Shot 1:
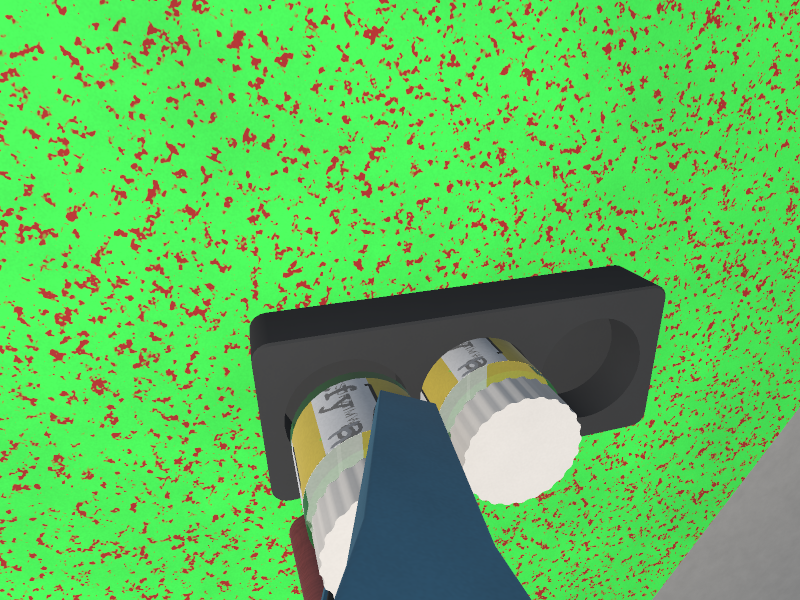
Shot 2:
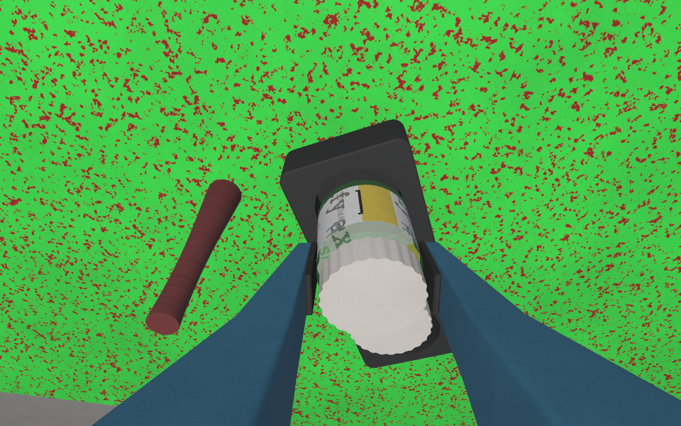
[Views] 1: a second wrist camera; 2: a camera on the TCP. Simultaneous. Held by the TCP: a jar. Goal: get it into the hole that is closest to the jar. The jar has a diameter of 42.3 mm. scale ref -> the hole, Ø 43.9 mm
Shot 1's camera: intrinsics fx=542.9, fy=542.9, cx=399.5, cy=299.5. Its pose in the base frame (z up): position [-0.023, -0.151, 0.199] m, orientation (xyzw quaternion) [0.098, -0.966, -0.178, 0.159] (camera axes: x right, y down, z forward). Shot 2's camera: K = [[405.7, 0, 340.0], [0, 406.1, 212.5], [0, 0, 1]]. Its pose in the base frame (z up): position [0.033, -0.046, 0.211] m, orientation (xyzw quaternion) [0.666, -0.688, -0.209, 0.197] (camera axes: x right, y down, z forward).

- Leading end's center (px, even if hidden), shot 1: [353, 425]
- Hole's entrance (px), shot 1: [348, 415]
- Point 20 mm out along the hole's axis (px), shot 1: [360, 451]
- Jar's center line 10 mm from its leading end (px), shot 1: [360, 443]
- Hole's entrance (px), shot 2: [359, 207]
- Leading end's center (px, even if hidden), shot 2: [362, 216]
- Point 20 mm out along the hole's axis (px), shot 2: [360, 231]
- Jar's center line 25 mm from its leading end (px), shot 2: [366, 249]
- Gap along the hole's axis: 8 mm
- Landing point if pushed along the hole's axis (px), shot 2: [361, 207]
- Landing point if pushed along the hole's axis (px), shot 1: [349, 412]

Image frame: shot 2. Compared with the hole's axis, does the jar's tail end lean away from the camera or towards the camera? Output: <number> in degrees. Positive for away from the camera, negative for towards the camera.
0

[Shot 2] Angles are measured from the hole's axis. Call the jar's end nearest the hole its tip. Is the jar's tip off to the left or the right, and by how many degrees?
The left, 2°

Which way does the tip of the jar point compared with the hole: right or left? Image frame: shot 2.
Left

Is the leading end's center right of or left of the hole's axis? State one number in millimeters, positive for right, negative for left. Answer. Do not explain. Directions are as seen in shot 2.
1

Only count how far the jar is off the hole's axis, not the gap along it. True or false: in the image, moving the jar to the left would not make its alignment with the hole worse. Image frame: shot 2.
True
